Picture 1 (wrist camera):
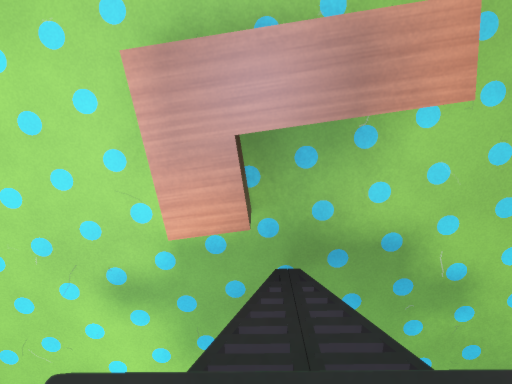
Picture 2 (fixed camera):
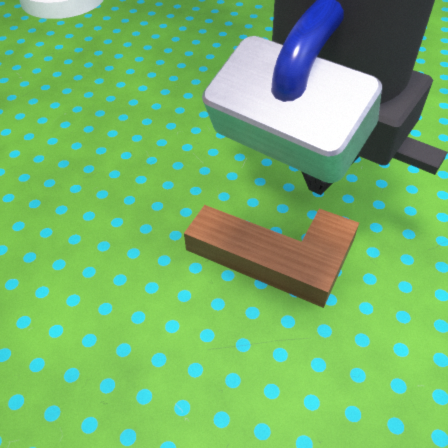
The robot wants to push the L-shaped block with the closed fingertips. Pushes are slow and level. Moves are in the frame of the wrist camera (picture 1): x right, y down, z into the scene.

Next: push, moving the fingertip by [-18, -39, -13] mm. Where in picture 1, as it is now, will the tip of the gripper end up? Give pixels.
[235, 164]

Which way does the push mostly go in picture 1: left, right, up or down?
up

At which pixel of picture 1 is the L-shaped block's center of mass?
[272, 103]

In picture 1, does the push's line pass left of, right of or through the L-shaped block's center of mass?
Left of it

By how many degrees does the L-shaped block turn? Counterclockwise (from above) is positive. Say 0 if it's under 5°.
-18
